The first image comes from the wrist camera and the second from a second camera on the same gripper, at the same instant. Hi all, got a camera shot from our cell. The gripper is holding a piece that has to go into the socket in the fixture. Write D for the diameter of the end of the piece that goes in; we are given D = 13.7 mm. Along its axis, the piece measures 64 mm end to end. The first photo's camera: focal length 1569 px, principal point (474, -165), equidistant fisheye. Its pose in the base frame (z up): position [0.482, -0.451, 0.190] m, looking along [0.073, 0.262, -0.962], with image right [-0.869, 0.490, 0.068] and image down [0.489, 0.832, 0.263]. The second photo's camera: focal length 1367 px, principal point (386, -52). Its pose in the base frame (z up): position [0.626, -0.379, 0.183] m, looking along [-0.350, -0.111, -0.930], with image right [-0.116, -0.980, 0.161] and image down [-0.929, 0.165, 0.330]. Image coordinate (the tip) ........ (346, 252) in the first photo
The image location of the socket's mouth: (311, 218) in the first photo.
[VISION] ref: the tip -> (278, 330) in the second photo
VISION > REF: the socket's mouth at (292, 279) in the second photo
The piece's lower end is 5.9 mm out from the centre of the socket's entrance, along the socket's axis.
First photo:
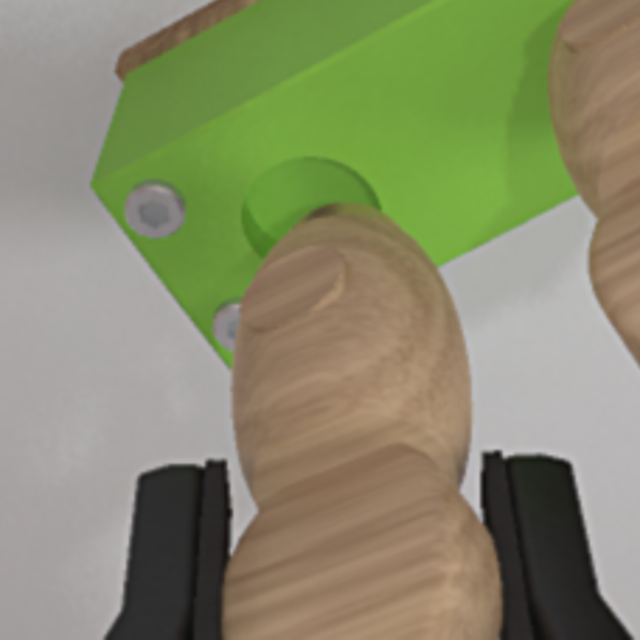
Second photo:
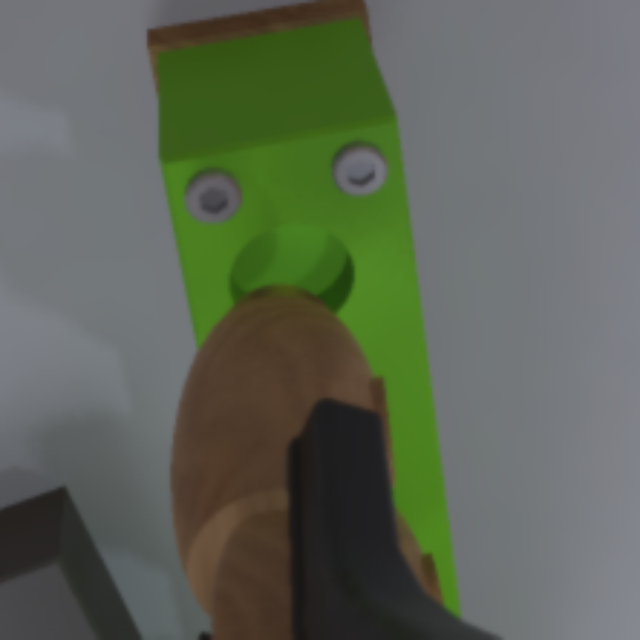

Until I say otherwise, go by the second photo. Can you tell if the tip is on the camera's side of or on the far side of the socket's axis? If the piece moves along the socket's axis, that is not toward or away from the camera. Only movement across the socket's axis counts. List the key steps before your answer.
The second photo: tip at (278, 330), socket at (292, 279)
The first photo: tip at (346, 252), socket at (311, 218)
Let g be the gap along the axis, d the offset away from the second photo's camera, and s the offset to the right in the second photo
s ≈ -2.7 mm
In the second photo it looks 5.6 mm out along the axis: 0.55 g + 0.83 d + 0.01 s = 5.6
In the first photo it looks 3.4 mm out along the axis: 0.49 g - 0.49 d - 0.72 s = 3.4
Solving: g = 5.9 mm, d = 2.9 mm
So: far side

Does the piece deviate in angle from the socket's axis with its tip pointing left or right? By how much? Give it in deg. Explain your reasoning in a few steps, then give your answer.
Tip at (278, 330)
30 mm back along its center line: (282, 508)
If it were straight, that would be at (304, 508)
The difference has a component of 21.5 px left
At about 10.12 px/mm, that's 21.5 / 10.12 = 2.1 mm
Its tail end leans asin(2.1 / 30) = 4° that way, so its tip points right
So: right, 4 degrees

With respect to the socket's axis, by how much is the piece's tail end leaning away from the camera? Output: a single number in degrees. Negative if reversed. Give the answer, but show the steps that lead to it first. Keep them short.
If it were straight, the piece would be seen about 35° from end-on
It's seen about 35° from end-on
Its tail end leans 35 - 35 = 0°
So: 0
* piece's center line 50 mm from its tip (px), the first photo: (360, 588)
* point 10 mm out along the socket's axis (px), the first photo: (309, 264)
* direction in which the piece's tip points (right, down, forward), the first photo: [-0.09, -0.33, 0.94]
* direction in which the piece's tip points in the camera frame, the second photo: [-0.09, -0.33, 0.94]
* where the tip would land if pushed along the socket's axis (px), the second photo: (273, 302)
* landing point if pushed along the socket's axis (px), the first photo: (346, 225)
